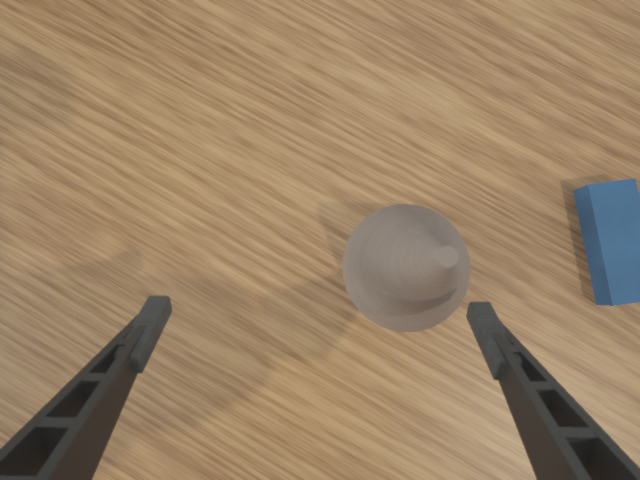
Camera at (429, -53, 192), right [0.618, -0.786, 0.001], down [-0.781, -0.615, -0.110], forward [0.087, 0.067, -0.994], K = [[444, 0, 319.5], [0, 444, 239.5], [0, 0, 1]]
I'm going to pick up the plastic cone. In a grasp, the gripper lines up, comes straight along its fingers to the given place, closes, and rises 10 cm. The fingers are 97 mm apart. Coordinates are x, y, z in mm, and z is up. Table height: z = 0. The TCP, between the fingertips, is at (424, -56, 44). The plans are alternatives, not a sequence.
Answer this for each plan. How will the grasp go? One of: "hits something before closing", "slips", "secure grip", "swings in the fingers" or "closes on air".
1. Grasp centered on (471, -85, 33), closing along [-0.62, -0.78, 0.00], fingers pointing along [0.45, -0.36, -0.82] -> slips
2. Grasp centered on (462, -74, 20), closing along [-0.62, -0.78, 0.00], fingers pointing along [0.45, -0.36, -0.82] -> secure grip
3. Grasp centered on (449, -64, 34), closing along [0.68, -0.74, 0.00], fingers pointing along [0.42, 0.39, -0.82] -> secure grip
